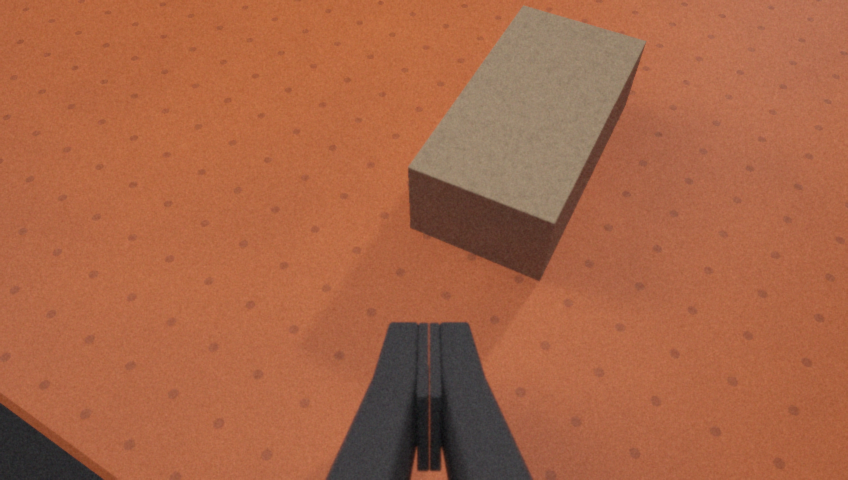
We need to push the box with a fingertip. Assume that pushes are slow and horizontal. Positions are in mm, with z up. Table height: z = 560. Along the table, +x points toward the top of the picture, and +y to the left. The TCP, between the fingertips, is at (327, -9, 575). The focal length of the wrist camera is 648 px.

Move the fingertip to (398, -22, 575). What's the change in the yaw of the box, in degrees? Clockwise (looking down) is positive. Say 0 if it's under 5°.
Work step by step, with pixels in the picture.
The push goes from (429, 355) to (467, 155).
In the picture, it goes mostly up.
The center of mass is at (530, 132).
The push's line passes left of the center of mass.
Pushing up, left of the center of mass, turns it clockwise.
Answer: 11
